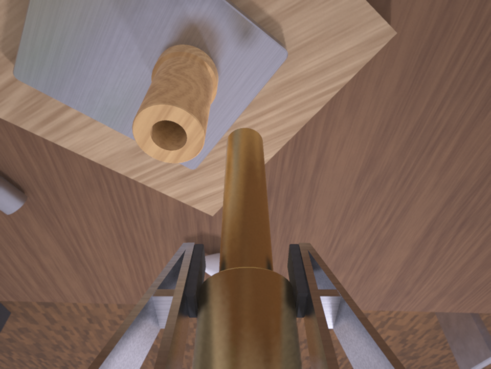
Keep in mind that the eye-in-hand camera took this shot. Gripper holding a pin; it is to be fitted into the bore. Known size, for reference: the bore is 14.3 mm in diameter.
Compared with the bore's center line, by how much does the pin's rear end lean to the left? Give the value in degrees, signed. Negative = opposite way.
-1

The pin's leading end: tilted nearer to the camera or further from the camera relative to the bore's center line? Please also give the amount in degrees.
0°

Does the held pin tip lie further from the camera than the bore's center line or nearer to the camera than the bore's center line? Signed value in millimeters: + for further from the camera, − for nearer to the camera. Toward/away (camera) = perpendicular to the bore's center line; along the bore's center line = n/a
-8

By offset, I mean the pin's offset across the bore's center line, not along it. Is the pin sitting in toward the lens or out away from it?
in
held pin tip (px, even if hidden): (244,141)
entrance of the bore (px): (168,136)
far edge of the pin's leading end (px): (241,153)
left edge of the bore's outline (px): (150,132)
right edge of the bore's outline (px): (187,139)
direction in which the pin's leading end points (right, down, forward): [-0.01, -0.70, 0.72]
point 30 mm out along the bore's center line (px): (152,189)
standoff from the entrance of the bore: 6 mm
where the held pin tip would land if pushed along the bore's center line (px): (244,132)
